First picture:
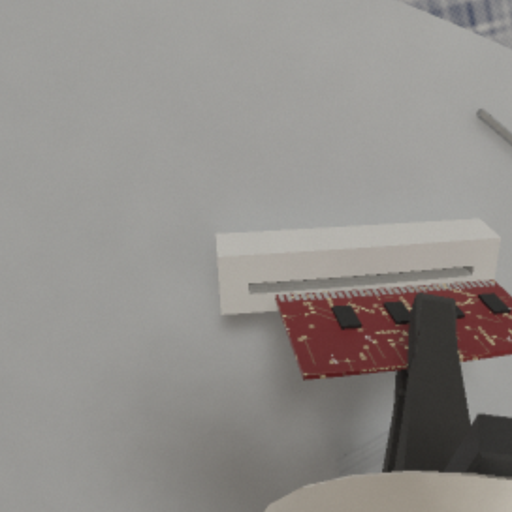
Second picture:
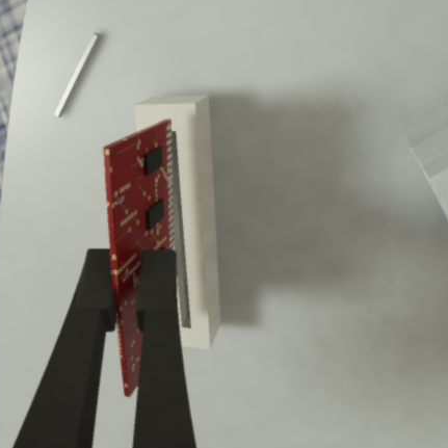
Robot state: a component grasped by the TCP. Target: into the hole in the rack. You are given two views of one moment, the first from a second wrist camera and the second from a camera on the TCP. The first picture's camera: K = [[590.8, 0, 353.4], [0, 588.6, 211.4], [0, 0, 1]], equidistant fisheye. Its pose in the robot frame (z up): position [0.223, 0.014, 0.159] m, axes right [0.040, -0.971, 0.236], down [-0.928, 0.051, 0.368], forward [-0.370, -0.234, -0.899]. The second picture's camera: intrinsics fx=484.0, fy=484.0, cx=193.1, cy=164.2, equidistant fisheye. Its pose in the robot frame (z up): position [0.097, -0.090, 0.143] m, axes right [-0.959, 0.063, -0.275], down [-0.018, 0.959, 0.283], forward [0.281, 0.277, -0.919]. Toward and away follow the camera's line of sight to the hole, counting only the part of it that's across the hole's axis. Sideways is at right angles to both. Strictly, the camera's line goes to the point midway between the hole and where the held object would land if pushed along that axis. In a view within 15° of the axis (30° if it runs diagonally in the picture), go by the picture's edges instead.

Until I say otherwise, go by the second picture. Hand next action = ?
Tilt the component's back end 3° to the right, pivoting on its leading end. Turn it 2° anticlockwise, as seen from its back end. Move the component 3 mm to the right and 4 mm further from the camera. Then slide it straight in.
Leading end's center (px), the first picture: [391, 289]
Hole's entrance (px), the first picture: [366, 280]
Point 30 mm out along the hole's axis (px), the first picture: [397, 337]
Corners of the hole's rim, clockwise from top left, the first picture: [248, 283], [473, 265], [472, 275], [249, 294]
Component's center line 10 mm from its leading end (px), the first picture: [403, 306]
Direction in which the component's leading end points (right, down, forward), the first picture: [-0.28, -0.34, 0.90]
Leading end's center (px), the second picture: [171, 230]
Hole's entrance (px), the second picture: [179, 238]
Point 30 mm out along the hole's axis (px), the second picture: [143, 287]
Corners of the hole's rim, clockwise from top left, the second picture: [164, 131], [176, 131], [191, 328], [181, 327]
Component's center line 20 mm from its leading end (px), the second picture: [144, 259]
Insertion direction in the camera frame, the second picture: [0.27, -0.28, 0.92]
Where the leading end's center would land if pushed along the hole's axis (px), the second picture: [178, 222]
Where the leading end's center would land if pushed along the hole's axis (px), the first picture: [384, 279]
